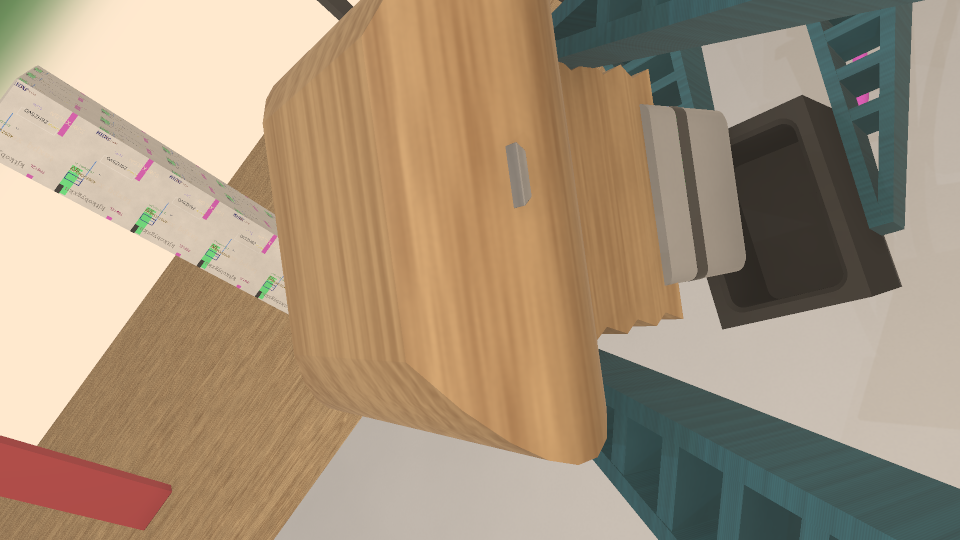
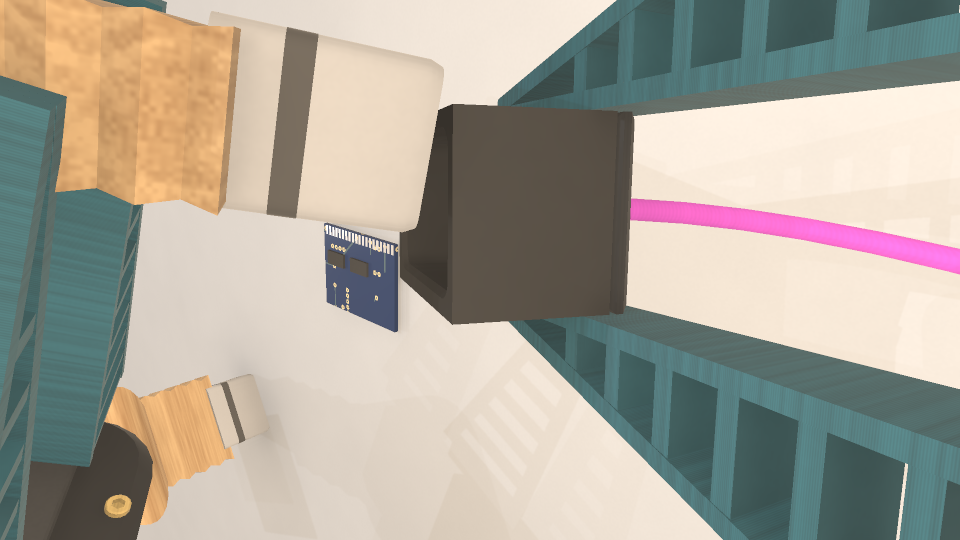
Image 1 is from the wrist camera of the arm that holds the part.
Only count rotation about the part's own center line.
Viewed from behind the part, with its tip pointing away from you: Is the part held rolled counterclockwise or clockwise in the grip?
counterclockwise
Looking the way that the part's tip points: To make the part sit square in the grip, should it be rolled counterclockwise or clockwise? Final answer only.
clockwise
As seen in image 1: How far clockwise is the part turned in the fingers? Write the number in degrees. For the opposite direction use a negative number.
-13
